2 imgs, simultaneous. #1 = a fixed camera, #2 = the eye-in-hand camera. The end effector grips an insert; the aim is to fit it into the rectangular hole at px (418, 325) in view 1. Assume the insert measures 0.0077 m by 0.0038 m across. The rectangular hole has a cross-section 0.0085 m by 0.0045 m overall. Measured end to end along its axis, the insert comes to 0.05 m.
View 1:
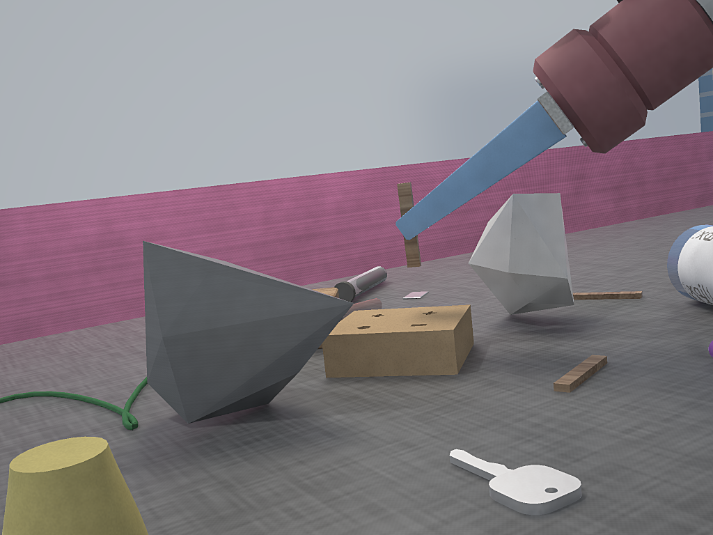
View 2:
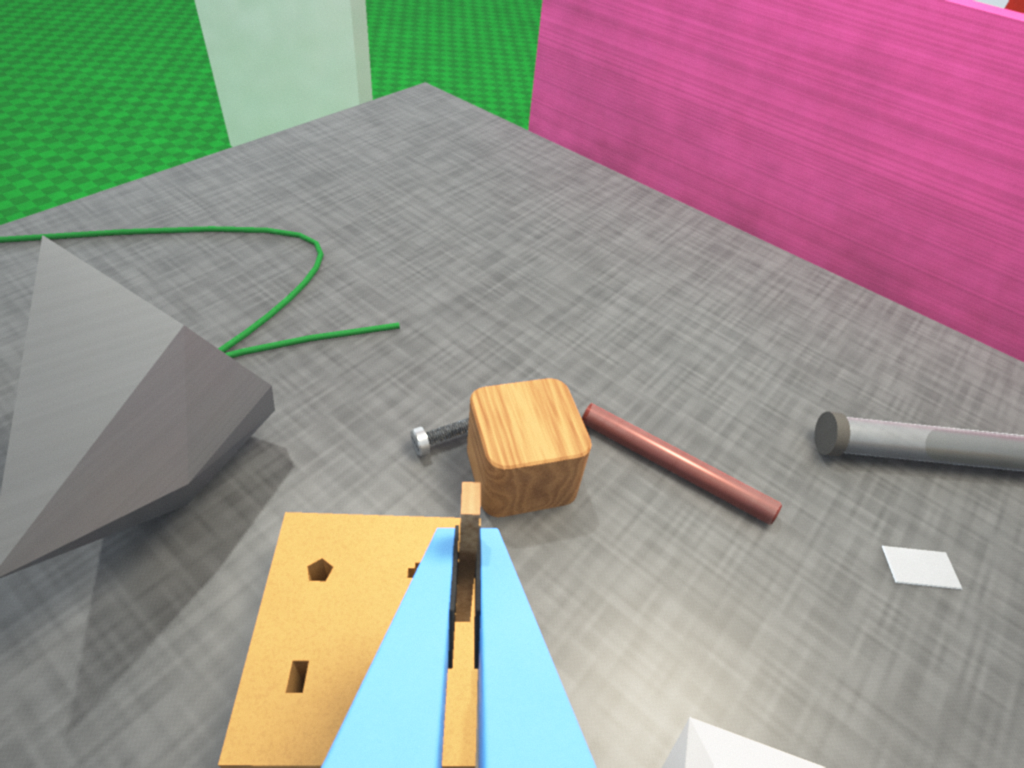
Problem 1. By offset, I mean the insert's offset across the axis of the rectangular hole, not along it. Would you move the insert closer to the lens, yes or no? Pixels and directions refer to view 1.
Yes
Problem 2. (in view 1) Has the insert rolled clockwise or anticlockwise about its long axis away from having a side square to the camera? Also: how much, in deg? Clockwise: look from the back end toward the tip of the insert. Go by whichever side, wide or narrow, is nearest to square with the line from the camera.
Unclear from this view: somewhere between 21 deg clockwise and 16 deg anticlockwise. I'd look again from closer, or from another side.
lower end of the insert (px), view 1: (414, 266)
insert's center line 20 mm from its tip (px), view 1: (410, 233)
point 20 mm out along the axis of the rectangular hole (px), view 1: (415, 288)
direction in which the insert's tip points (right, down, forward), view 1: [0.13, 0.98, 0.12]
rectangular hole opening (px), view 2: (297, 676)
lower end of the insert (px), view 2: (463, 607)
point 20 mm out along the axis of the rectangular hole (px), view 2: (284, 649)
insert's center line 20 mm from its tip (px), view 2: (465, 569)
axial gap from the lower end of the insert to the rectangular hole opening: 25.7 mm
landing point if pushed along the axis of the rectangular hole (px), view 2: (460, 645)
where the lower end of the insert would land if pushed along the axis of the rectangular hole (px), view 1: (418, 309)
